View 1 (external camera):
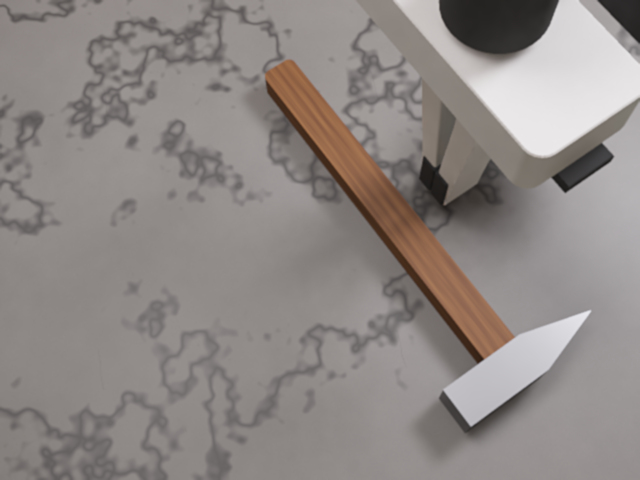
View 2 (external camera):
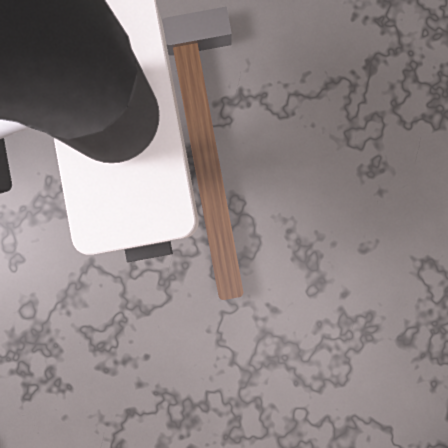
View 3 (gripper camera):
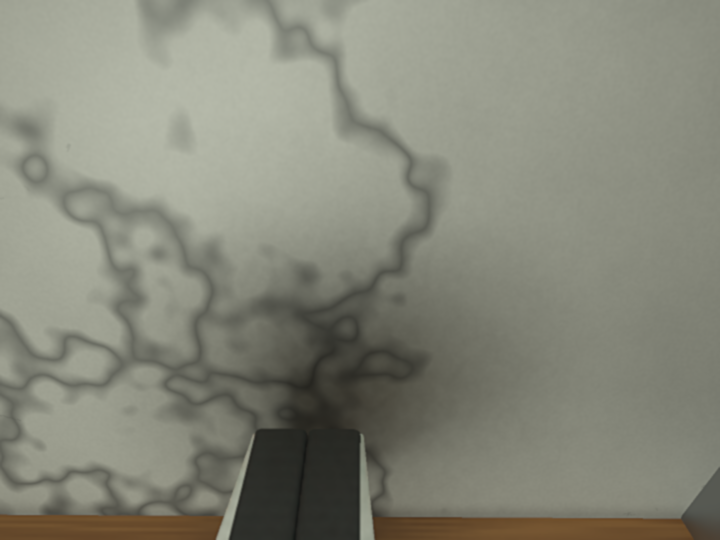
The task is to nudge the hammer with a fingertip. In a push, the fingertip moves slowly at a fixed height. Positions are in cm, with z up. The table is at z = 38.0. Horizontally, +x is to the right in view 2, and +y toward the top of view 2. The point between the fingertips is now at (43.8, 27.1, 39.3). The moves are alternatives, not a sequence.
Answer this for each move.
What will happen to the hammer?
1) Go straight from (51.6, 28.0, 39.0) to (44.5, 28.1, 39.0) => It slides, and turns clockwise by about 30° (seen from above).
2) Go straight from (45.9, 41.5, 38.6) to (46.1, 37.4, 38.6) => It slides along with almost no turn.
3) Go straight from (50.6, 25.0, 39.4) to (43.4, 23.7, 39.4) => It slides, and turns clockwise by about 30° (seen from above).
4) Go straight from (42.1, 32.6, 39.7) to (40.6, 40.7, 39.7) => It slides, and turns clockwise by about 40° (seen from above).
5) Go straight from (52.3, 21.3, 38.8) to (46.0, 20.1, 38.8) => It slides, and turns clockwise by about 15° (seen from above).
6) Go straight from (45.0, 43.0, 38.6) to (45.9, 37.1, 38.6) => It slides along with almost no turn.
